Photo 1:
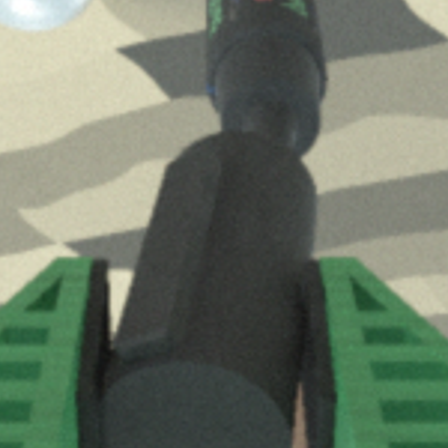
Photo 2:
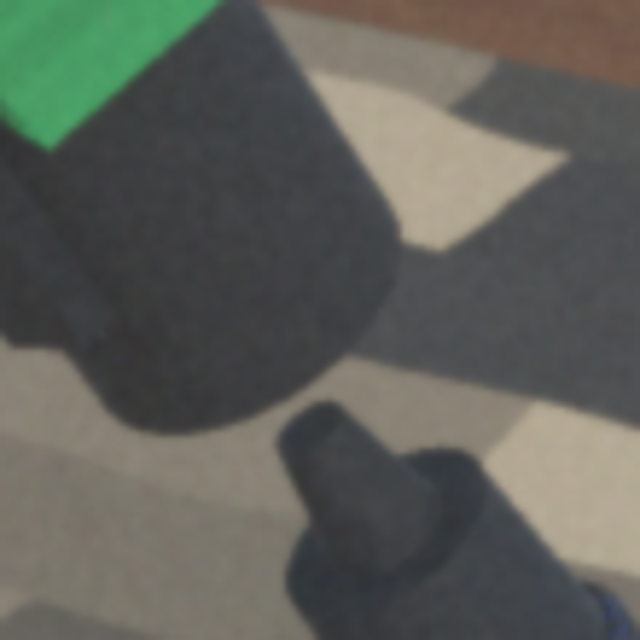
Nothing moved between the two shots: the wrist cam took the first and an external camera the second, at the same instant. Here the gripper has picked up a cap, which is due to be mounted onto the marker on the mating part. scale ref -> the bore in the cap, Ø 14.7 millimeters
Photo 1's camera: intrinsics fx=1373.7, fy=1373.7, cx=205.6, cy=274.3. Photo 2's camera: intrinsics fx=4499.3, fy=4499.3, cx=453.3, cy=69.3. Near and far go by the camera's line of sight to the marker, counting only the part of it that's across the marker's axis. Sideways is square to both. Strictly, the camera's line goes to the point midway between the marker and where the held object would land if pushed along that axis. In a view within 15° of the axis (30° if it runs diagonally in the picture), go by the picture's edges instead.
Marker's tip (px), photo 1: (273,153)
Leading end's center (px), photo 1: (240,199)
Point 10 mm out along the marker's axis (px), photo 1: (277,195)
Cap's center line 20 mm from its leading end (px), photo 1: (220,296)
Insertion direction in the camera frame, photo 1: [0.00, -0.54, 0.84]
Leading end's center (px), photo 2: (248,306)
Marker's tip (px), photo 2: (308,428)
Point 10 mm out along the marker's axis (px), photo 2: (207,291)
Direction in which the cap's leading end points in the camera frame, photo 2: [0.44, 0.70, 0.56]
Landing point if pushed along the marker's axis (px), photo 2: (350,445)
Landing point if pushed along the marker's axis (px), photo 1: (238,157)

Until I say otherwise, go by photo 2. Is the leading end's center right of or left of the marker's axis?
Right

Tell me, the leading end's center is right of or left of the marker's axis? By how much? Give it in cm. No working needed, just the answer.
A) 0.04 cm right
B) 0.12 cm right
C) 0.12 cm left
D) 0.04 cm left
B

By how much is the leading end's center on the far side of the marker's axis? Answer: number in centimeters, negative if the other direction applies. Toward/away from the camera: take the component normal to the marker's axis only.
-0.40

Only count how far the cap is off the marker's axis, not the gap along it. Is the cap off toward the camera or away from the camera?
toward the camera

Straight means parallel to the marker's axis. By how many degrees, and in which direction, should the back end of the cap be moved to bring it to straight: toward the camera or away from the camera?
7°, away from the camera

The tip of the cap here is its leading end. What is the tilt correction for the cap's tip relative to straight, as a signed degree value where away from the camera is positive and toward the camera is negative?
-7°

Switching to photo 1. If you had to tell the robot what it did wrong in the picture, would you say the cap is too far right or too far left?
I'd say it's too far left.

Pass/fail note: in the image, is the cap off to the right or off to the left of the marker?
Off to the left
